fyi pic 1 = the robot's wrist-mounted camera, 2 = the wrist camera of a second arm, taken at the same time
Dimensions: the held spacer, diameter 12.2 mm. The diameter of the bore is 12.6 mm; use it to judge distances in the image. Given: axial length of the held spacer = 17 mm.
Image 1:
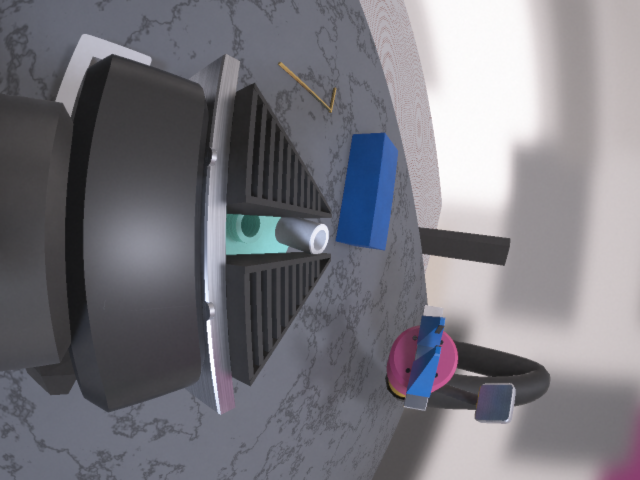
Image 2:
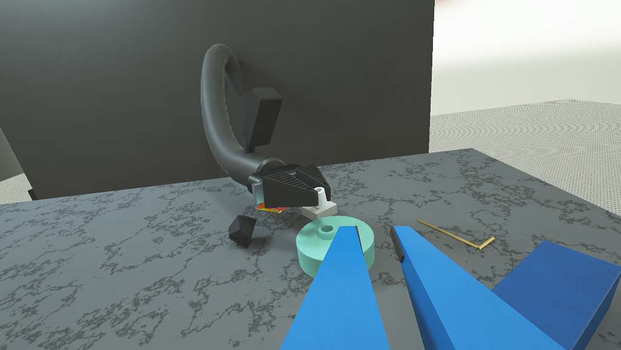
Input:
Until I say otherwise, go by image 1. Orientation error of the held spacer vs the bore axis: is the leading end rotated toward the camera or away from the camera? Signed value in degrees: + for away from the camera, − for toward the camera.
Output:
-1
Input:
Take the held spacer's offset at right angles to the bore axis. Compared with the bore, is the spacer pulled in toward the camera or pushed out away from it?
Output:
Pulled in
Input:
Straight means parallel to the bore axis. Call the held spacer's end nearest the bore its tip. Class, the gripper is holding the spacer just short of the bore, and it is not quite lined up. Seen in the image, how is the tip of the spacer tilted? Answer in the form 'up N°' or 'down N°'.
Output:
up 8°
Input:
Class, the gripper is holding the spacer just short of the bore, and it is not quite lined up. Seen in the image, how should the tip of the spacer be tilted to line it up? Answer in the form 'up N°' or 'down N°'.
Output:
down 8°
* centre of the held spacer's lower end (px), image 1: (285, 229)
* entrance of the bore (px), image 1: (250, 224)
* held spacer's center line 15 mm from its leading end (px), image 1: (314, 238)
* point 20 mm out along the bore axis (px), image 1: (282, 228)
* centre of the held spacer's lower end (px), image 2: (321, 204)
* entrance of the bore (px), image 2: (327, 228)
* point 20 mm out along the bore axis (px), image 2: (325, 211)
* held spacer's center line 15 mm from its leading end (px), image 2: (318, 192)
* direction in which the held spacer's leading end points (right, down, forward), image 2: [0.22, 0.87, 0.44]
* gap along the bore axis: 25.7 mm
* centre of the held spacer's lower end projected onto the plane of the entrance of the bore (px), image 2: (324, 227)
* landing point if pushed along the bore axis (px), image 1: (243, 223)
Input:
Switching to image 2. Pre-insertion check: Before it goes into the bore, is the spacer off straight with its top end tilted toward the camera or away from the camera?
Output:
Its top end is tilted 5° toward the camera.
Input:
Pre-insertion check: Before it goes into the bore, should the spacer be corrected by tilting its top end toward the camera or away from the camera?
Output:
Its top end should be tilted 5° away from the camera.
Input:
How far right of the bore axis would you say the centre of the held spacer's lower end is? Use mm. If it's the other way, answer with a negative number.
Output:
-2.9
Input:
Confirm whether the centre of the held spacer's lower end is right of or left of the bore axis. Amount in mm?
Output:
left, 2.9 mm
